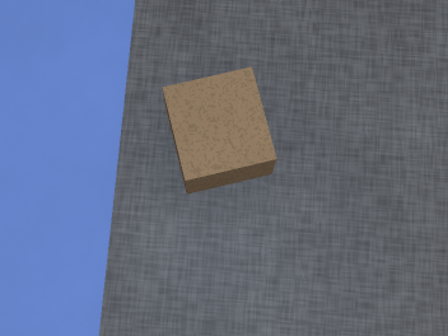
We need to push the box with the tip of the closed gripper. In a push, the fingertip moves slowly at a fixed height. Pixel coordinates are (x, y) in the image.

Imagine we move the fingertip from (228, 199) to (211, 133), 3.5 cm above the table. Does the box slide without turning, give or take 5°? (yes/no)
no
